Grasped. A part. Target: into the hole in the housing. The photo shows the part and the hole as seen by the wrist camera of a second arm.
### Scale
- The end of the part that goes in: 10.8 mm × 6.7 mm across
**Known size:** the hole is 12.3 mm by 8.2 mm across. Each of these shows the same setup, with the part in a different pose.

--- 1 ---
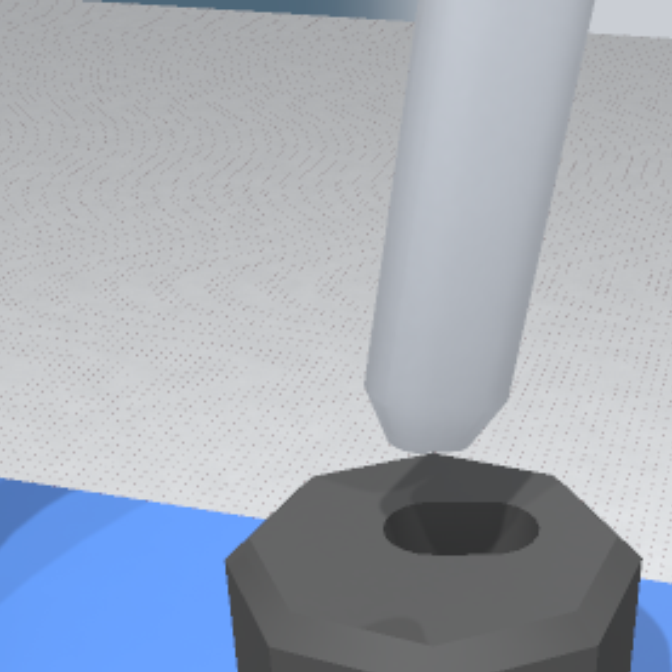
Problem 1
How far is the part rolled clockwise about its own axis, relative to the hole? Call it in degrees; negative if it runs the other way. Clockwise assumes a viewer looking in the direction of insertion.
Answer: -22

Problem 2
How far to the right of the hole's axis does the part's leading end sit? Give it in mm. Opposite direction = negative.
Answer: -2

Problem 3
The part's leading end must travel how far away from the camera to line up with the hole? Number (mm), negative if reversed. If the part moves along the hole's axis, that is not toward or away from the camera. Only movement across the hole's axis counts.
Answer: 2

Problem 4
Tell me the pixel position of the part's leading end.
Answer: (428, 439)

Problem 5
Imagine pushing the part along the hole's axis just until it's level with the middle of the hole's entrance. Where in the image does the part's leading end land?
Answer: (429, 537)

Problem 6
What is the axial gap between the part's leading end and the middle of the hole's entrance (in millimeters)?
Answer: 8

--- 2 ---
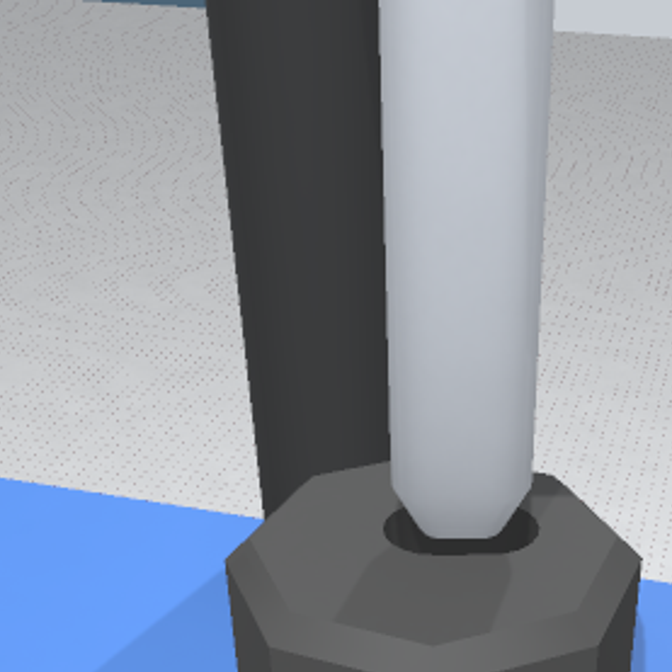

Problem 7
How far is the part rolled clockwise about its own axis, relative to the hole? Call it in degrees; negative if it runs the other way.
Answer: 0

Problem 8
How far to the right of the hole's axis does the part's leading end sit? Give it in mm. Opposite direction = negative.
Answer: 0

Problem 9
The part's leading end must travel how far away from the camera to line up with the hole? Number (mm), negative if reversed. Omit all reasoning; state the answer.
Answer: 0

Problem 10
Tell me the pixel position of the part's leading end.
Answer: (461, 525)

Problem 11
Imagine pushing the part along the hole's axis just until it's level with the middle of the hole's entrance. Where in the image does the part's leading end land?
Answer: (461, 527)

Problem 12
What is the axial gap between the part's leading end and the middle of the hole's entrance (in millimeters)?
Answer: 0

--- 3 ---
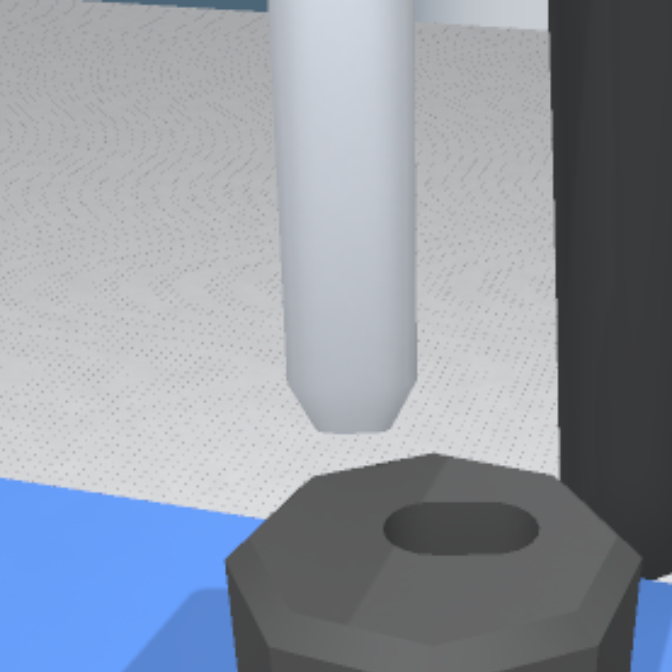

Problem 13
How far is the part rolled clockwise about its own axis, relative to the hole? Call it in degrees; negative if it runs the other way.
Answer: -1

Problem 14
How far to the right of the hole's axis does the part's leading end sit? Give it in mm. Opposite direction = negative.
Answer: -9

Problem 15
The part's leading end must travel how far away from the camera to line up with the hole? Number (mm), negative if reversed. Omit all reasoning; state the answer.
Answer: -11

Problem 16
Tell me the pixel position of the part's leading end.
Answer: (353, 427)

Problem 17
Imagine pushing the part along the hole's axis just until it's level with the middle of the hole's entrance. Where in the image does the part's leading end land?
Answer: (355, 465)

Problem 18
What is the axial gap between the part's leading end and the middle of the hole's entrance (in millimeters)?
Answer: 4

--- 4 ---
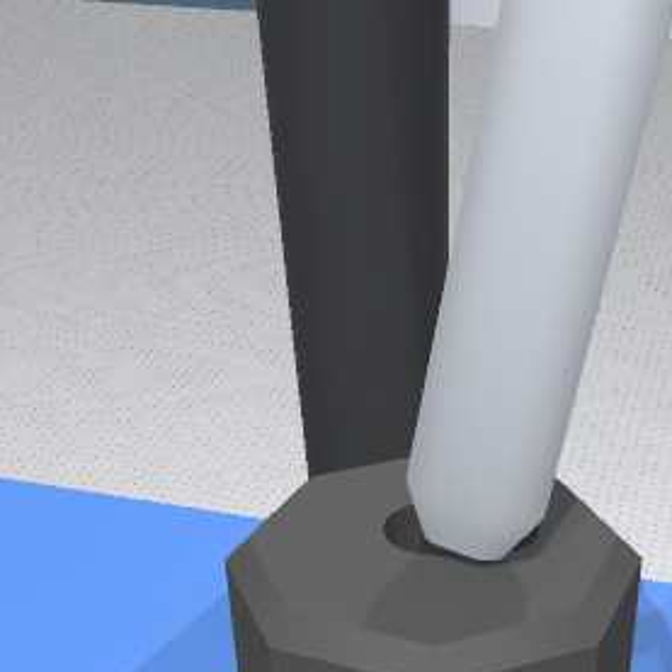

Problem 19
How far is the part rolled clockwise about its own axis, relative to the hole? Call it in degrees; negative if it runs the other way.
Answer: 24

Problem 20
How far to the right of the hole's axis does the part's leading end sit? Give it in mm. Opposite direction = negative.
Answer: 0

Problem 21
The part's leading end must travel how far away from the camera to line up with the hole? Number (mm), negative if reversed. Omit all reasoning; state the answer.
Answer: 4

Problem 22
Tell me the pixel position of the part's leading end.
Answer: (464, 542)

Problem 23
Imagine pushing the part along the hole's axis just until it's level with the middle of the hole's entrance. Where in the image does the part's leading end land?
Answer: (464, 551)

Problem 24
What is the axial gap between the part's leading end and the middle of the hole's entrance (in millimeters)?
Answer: 1

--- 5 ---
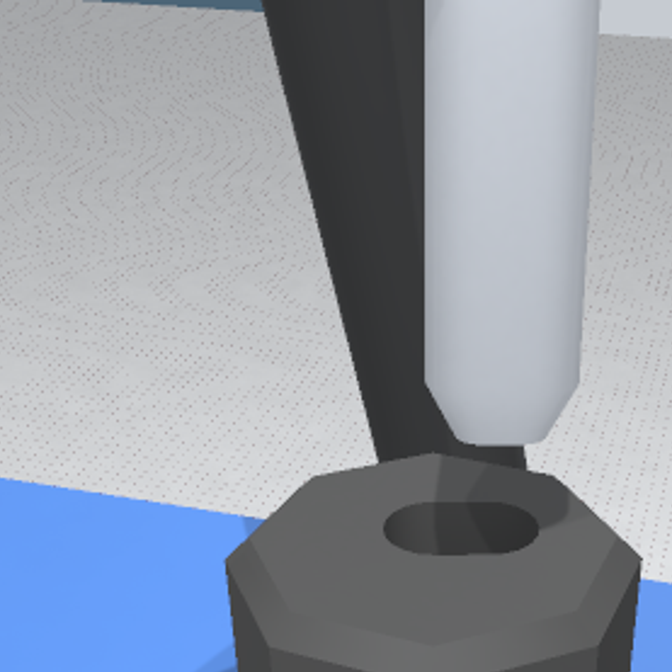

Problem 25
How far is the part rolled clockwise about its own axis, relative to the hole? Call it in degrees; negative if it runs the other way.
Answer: -1

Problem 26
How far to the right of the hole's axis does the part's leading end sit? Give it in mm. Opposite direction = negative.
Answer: 3

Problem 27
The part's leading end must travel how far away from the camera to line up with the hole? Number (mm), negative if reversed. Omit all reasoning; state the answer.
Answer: 4

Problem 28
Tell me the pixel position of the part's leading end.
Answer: (500, 435)

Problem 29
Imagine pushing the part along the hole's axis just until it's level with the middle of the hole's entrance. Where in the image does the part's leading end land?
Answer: (497, 554)

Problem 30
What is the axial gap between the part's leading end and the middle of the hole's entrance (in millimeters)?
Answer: 10

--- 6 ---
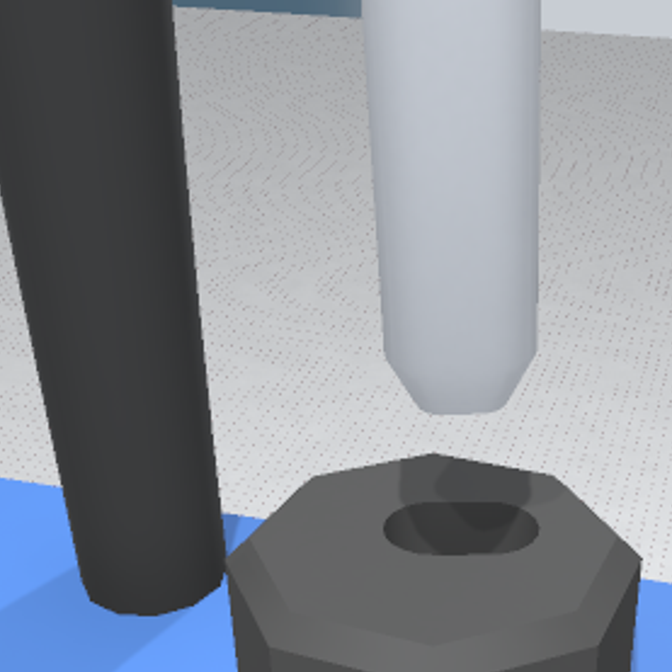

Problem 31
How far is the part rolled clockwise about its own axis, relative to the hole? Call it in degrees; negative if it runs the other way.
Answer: 0

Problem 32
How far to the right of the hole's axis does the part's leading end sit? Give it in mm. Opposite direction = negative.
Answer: 0

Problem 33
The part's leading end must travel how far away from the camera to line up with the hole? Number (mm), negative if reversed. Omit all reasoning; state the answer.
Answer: 2

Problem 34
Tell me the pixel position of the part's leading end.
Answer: (462, 402)

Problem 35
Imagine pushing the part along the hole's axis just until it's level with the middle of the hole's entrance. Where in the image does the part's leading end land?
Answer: (460, 538)

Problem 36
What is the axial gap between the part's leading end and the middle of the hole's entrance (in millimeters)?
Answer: 11

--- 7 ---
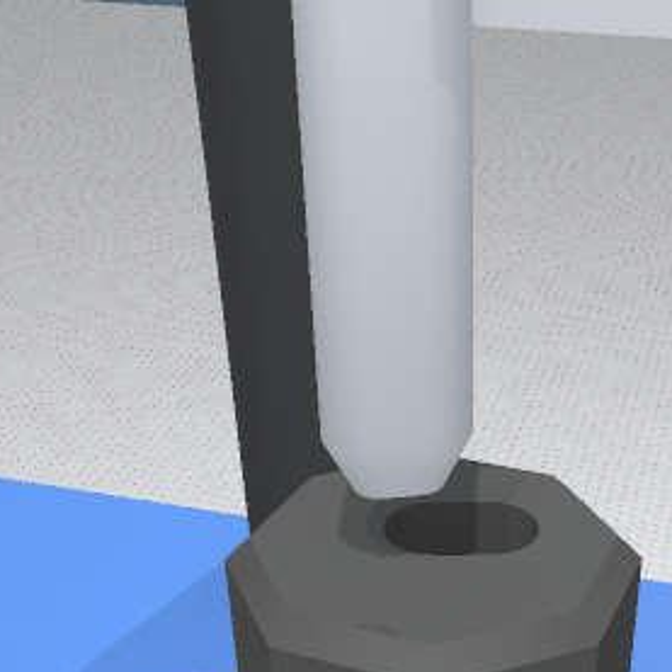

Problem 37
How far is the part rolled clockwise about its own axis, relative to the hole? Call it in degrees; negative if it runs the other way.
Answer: -11

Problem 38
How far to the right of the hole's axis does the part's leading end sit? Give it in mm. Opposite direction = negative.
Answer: -5

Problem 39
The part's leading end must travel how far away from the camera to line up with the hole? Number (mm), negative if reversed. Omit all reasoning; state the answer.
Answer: 5

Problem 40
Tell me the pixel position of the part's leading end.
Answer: (399, 485)

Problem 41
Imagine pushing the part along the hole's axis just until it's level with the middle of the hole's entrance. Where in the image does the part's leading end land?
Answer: (400, 562)

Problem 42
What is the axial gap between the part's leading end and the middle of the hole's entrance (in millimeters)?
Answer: 7

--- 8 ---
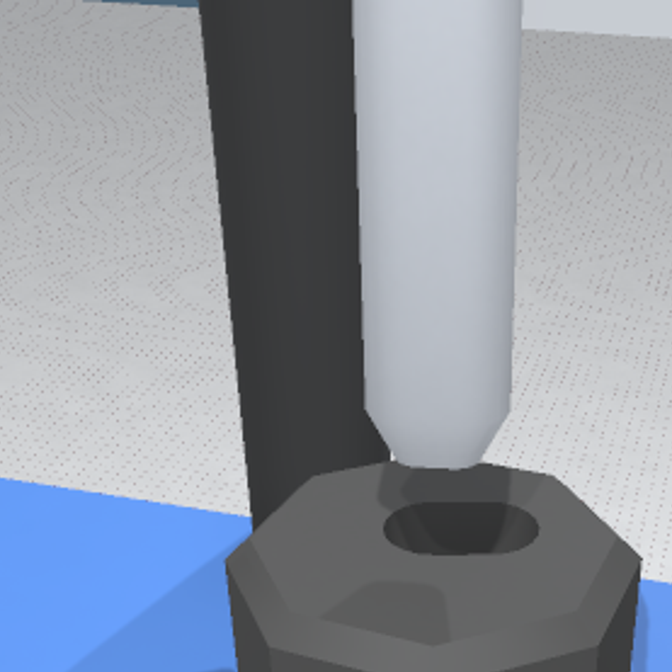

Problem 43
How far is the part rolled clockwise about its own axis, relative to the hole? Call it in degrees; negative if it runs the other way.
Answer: 8

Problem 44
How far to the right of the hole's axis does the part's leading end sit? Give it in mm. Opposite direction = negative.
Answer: -2

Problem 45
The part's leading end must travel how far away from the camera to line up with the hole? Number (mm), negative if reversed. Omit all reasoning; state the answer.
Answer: 0

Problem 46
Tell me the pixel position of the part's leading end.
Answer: (437, 457)

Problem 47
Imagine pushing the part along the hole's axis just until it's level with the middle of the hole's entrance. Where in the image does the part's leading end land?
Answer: (438, 528)

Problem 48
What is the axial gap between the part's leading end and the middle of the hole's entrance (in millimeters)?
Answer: 6
